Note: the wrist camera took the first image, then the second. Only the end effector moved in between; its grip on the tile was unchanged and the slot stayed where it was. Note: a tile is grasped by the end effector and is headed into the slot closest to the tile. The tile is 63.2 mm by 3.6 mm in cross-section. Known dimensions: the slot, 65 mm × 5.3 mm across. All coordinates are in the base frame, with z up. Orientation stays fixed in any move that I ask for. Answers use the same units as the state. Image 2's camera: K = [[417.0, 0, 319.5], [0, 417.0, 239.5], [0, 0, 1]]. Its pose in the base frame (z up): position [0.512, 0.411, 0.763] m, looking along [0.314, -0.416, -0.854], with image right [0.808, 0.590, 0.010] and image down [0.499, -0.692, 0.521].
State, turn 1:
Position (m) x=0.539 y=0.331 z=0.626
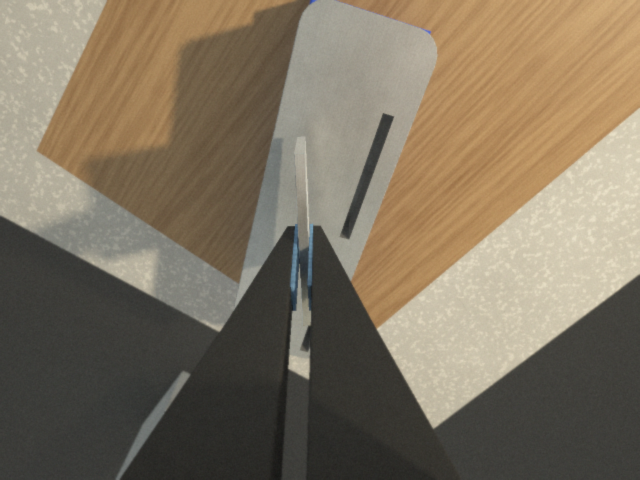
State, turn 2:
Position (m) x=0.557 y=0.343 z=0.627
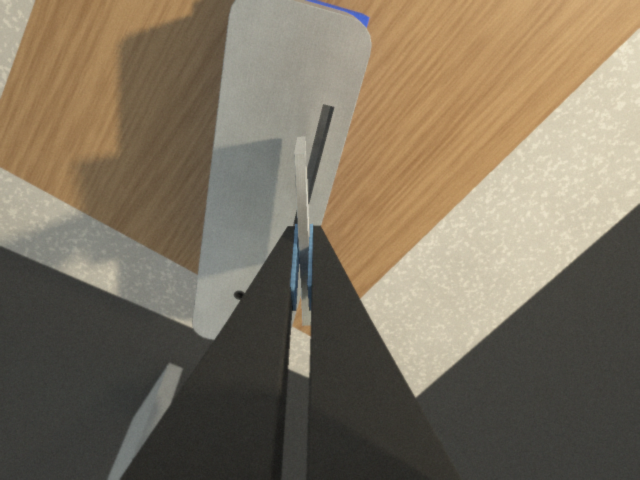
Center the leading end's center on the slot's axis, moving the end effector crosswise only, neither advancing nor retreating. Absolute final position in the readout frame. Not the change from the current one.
x=0.554 y=0.353 z=0.627
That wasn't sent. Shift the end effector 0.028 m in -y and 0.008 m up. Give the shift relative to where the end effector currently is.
x=0.000 y=-0.028 z=0.008
